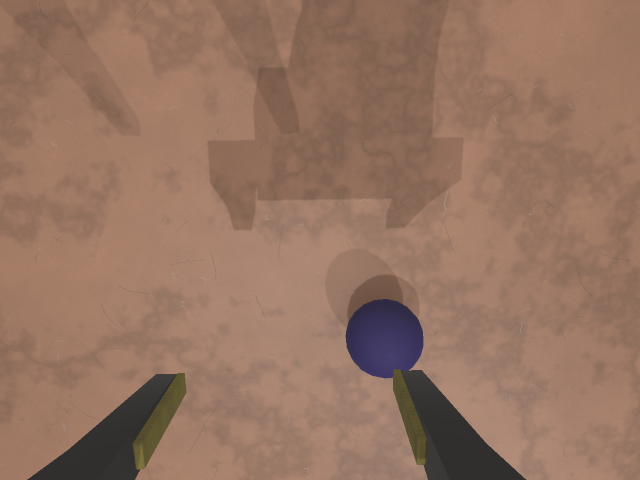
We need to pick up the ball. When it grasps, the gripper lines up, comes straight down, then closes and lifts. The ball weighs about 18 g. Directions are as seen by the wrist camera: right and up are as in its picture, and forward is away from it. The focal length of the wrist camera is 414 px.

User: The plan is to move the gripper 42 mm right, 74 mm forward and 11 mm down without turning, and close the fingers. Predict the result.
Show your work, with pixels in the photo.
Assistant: Open fingertips: (319, 352) and (450, 350)
Their height above the table: 23 mm
Way in: clear.
The fingers overlap it by 15 mm from their tips.
Width at the pads: 36 mm
Once gripped, the pads press on it about 15° from head-on.
Weight: about 18 g
Center of mass: (384, 337), 6 mm horizontally from the middle of where it's gripped
The pads can hold that.
Answer: It's held firmly, and lifts cleanly.

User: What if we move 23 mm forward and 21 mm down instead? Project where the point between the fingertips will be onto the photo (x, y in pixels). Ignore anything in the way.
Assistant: (294, 417)

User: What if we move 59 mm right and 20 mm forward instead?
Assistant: (456, 361)
